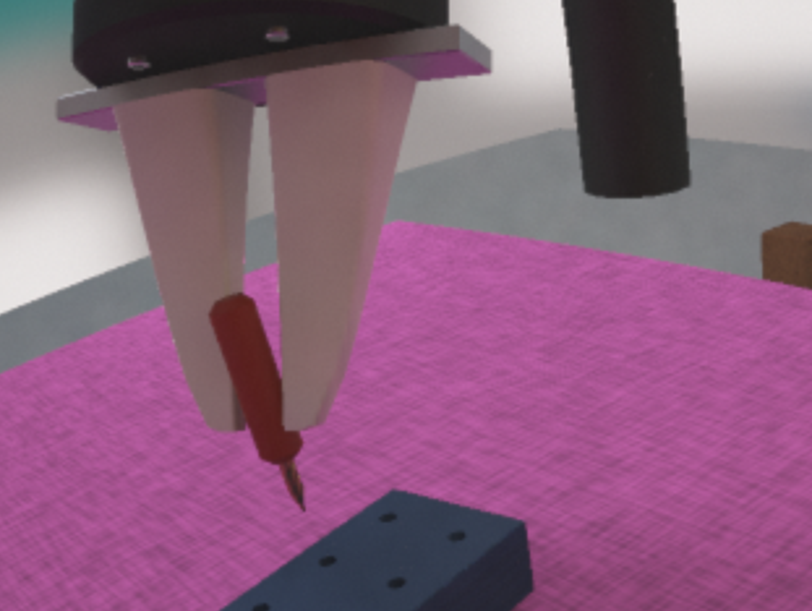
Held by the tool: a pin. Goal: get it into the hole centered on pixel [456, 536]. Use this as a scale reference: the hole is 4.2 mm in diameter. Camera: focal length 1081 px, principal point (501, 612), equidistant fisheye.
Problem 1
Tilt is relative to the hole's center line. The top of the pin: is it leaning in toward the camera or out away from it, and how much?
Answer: Out away from the camera, 5 degrees
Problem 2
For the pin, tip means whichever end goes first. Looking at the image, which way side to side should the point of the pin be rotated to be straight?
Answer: Left
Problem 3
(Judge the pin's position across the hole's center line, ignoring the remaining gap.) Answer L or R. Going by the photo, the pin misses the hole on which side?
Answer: L
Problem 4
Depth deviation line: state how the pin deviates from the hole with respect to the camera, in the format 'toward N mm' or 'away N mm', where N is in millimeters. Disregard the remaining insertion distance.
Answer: away 13 mm
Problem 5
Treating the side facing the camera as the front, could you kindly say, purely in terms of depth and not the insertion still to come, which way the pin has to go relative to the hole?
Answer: Toward the front
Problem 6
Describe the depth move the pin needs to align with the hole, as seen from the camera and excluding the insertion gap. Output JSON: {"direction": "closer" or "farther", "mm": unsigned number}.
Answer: {"direction": "closer", "mm": 13}
